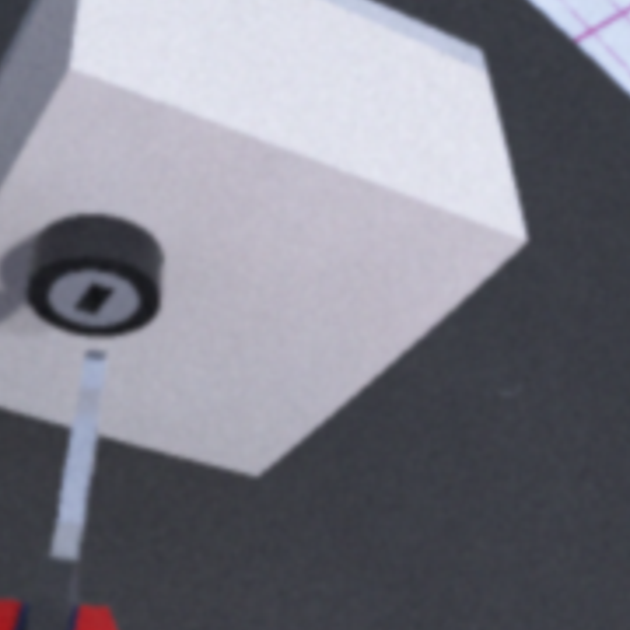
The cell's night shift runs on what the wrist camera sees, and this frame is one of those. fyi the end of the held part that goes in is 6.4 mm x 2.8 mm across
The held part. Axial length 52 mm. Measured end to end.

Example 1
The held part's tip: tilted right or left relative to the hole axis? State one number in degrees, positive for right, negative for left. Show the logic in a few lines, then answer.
Tip at x=97, y=354
30 mm back along its center line: x=64, y=563
If it were straight, that would be at x=80, y=565
The difference has a component of 16.2 px left
At about 8.67 px/mm, that's 16.2 / 8.67 = 1.9 mm
Its rear end leans asin(1.9 / 30) = 4° that way, so its tip points right
=> 4
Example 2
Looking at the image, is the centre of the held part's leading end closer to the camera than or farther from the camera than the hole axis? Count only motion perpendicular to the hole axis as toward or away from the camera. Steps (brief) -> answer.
Tip at x=97, y=354, hole at x=93, y=299
Gap along the axis ≈ 11.9 mm
Pushed straight in, it lands at x=103, y=282
Its miss has a component of 17.5 px closer to the camera
Scale that way ≈ 4.36 px/mm
Offset = 17.5 / 4.36 = 4.0 mm
=> closer
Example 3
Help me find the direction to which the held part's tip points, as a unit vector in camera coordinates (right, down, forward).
[0.11, -0.70, 0.71]
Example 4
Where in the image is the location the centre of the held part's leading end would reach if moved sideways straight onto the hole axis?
x=87, y=370
